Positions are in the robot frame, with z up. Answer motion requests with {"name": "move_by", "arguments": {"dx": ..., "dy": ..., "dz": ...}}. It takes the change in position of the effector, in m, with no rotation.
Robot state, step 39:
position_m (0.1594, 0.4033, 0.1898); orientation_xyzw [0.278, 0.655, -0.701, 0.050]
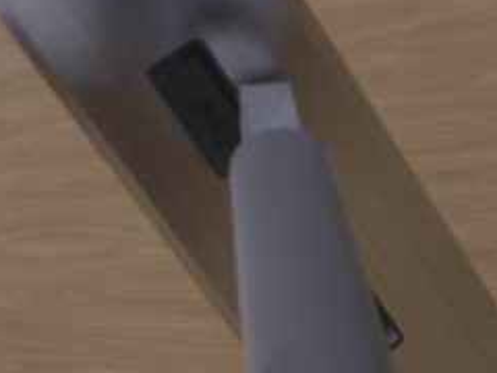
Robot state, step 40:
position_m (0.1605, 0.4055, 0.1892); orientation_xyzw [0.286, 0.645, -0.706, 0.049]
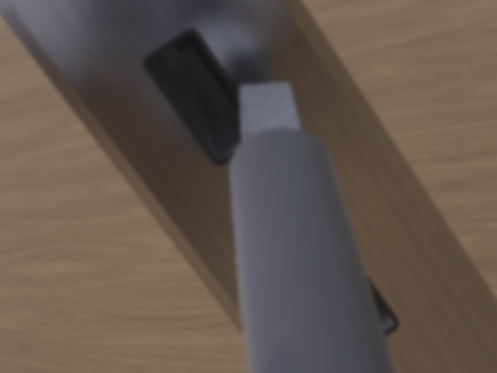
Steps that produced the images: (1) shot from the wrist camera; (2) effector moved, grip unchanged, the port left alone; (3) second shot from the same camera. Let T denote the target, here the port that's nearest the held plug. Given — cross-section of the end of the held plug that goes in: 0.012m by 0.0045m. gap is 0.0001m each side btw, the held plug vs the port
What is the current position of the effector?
(0.1605, 0.4055, 0.1892)
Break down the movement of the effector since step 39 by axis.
(0.0011, 0.0022, -0.0006)
